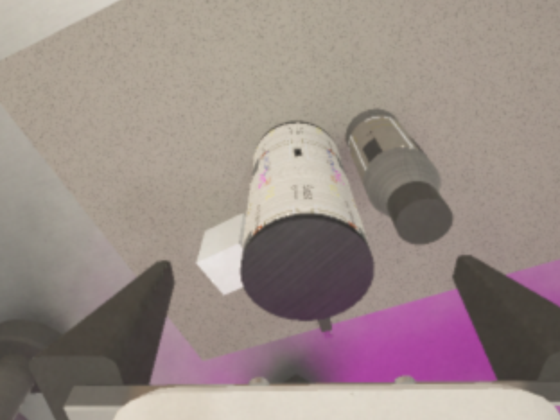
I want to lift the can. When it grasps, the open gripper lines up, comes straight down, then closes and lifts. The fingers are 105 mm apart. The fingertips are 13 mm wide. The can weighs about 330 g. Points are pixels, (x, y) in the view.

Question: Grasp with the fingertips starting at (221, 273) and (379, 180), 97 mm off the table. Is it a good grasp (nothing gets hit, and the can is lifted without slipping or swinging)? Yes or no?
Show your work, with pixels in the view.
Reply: Way in: clear.
The fingers overlap it by 25 mm from their tips.
Width at the pads: 65 mm
Once gripped, the pads press on it head-on.
Weight: about 330 g
Center of mass: (300, 203), 9 mm horizontally from the middle of where it's gripped
The pads can hold that.
Answer: Yes
